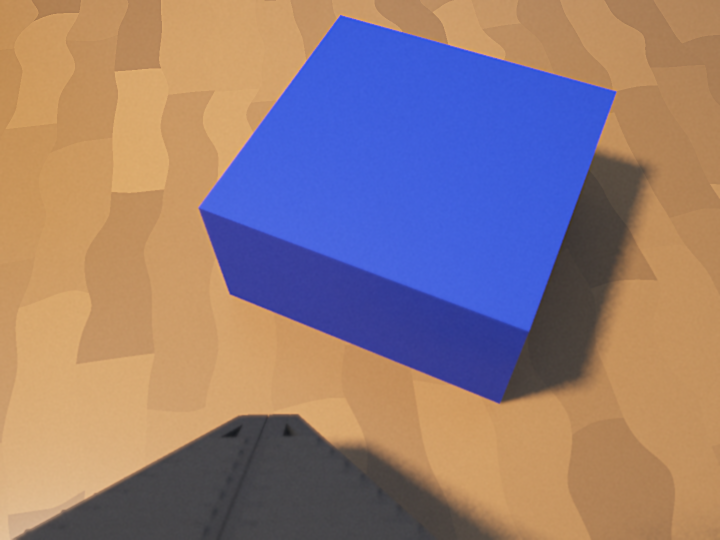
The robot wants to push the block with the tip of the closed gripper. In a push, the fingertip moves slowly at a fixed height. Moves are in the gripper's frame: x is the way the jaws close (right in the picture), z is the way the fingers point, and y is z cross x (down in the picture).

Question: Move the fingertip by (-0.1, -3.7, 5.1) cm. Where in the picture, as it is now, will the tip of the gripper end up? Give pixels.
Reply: (284, 155)

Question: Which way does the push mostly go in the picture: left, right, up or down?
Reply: up

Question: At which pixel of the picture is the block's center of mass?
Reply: (414, 197)

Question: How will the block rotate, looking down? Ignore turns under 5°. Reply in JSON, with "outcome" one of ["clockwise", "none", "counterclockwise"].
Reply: {"outcome": "clockwise"}

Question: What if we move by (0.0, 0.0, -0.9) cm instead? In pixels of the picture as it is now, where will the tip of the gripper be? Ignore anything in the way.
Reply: (263, 494)
